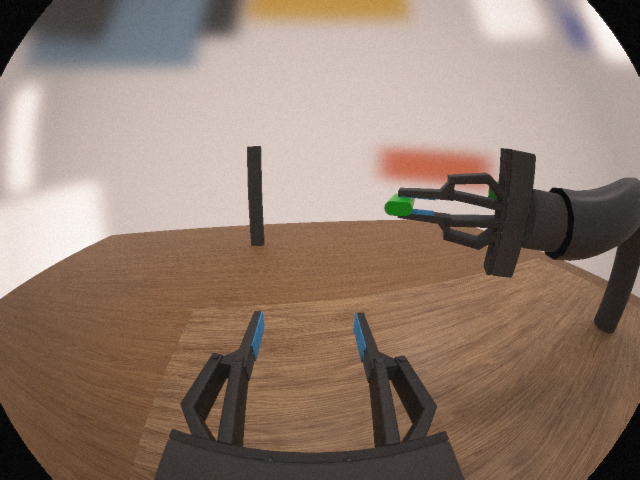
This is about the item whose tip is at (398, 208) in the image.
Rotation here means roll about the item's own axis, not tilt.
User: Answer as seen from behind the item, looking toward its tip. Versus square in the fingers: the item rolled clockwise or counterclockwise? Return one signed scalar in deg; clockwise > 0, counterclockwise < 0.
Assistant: 3
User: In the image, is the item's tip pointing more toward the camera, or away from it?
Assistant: toward
